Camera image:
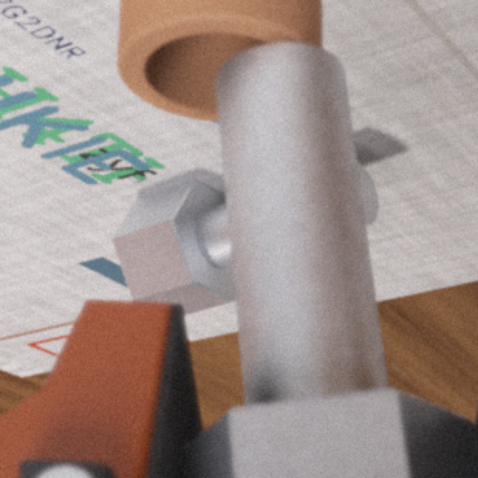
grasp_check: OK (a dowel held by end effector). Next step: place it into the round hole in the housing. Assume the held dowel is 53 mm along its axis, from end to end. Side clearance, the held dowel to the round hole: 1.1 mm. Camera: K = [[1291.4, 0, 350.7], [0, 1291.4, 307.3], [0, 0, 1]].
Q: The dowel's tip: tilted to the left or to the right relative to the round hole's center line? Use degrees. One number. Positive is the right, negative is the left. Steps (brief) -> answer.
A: Tip at (280, 79)
30 mm back along its center line: (313, 371)
If it were straight, that would be at (281, 376)
The difference has a component of 31.9 px to the right
At about 11.32 px/mm, that's 31.9 / 11.32 = 2.8 mm
Its rear end leans asin(2.8 / 30) = 5° that way, so its tip points to the left
Final answer: -5
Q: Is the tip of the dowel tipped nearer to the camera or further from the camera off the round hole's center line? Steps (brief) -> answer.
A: If it were straight, the dowel would be seen about 60° from end-on
It's seen about 58° from end-on
Its rear end leans 60 - 58 = 2° nearer to the camera, so its tip points further from the camera
Final answer: Further
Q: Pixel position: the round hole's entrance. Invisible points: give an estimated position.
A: (220, 74)
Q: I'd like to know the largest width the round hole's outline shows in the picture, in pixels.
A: 153 px
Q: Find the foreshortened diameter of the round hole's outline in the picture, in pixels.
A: 79 px
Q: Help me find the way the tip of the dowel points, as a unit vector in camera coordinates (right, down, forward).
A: [-0.12, -0.92, 0.37]
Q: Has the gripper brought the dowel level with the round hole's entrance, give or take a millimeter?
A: Yes
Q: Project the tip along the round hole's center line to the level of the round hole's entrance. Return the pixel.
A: (280, 72)
